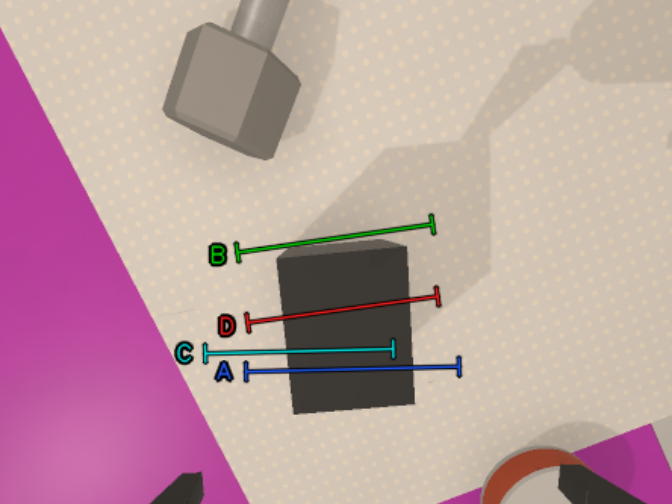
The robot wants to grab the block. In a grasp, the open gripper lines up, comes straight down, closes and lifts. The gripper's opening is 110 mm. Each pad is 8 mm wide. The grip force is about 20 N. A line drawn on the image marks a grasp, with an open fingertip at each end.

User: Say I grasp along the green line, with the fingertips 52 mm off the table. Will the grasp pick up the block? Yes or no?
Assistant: No
